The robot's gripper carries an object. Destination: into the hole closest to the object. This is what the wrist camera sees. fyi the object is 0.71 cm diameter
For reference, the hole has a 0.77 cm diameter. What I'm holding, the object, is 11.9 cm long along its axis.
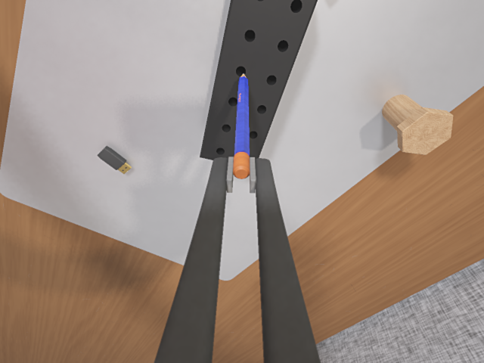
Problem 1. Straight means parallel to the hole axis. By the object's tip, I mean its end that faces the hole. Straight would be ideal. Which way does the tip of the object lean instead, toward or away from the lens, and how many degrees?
Toward the lens, 3°
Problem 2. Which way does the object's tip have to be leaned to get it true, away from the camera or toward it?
Away
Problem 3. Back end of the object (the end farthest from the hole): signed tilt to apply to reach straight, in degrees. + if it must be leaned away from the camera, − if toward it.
-3°
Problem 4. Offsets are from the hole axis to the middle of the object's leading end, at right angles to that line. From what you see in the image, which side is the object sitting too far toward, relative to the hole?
The right
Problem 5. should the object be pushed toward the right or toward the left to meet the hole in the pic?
toward the left
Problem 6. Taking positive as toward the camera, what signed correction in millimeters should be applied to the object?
+1.4 mm
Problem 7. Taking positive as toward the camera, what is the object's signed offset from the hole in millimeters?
-1.4 mm
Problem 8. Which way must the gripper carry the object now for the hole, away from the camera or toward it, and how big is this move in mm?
Toward the camera, 1.4 mm.
